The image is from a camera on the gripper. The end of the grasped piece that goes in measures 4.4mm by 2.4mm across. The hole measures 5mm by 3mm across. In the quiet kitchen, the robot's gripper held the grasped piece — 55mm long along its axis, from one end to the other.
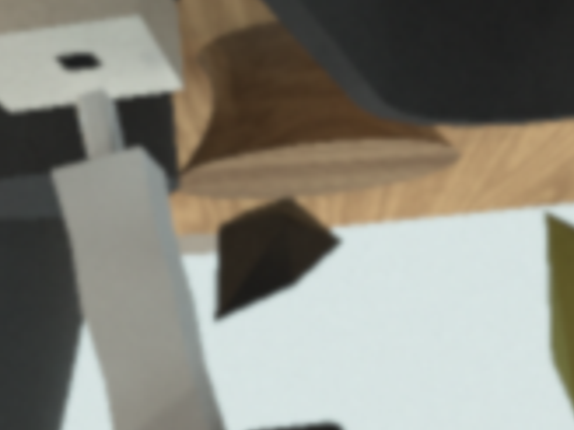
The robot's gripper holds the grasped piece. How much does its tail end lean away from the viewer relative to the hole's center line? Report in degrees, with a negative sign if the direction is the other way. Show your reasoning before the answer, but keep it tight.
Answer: If it were straight, the grasped piece would be seen about 75° from end-on
It's seen about 74° from end-on
Its tail end leans 75 - 74 = 1° toward the viewer, so its tip points away from the viewer
=> -1
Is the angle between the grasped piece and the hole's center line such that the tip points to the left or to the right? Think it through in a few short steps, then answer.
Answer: Tip at [94, 98]
20 mm back along its center line: [150, 343]
If it were straight, that would be at [115, 350]
The difference has a component of 35.9 px to the right
At about 12.94 px/mm, that's 35.9 / 12.94 = 2.8 mm
Its tail end leans asin(2.8 / 20) = 8° that way, so its tip points to the left
=> Left
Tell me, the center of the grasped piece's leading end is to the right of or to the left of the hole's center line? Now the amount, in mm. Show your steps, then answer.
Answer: Tip at [94, 98], hole at [79, 62]
Gap along the axis ≈ 3.2 mm
Pushed straight in, it lands at [92, 59]
Its miss has a component of 13.2 px to the right
Scale that way ≈ 12.45 px/mm
Offset = 13.2 / 12.45 = 1.1 mm
=> Right, 1.1 mm
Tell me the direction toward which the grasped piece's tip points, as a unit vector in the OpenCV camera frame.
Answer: [-0.24, -0.97, 0.09]
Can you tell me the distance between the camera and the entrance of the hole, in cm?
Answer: 9.8 cm
